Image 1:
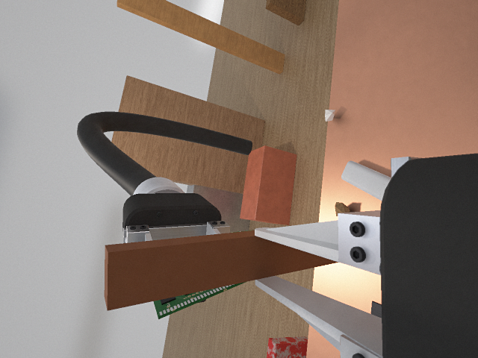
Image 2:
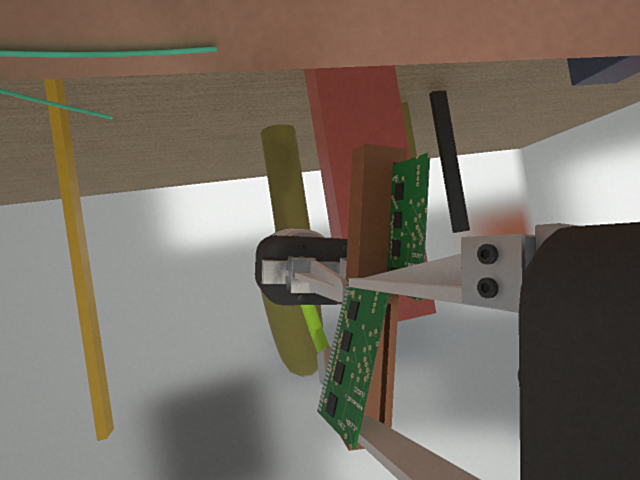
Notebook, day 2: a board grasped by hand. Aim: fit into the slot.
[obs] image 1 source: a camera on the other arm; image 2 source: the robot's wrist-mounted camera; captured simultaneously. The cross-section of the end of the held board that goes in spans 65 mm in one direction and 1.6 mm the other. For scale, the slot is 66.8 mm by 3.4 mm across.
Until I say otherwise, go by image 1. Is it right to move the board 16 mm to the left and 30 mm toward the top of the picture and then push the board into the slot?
No. Tilt the board's rear end 5° to the left and 6° toward the bottom of the picture, pivoting on its leading end. Turn it 14° anticlockwise, as seen from its rear end. Then make that move, and push it straight in.
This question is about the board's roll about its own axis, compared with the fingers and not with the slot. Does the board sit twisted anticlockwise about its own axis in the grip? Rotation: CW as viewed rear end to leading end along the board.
no
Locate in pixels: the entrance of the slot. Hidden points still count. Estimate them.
[191, 247]
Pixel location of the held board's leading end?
[213, 294]
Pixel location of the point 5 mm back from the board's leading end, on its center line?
[210, 291]
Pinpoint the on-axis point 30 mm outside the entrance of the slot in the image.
[175, 239]
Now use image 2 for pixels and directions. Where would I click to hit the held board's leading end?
[334, 342]
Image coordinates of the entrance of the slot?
[384, 366]
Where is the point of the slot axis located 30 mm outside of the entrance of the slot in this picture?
[415, 392]
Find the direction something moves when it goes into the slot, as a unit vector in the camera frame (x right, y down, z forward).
[-0.28, -0.04, 0.96]
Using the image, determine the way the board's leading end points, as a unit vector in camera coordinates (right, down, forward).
[-0.38, 0.04, 0.92]
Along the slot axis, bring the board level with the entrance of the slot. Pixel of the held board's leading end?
[330, 339]
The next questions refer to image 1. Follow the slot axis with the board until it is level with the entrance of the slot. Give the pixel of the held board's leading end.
[217, 298]
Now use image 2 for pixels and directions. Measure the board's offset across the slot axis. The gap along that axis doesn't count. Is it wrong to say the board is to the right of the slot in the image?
Yes
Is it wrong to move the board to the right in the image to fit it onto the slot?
No
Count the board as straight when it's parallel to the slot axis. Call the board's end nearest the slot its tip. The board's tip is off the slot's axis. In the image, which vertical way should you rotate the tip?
Up
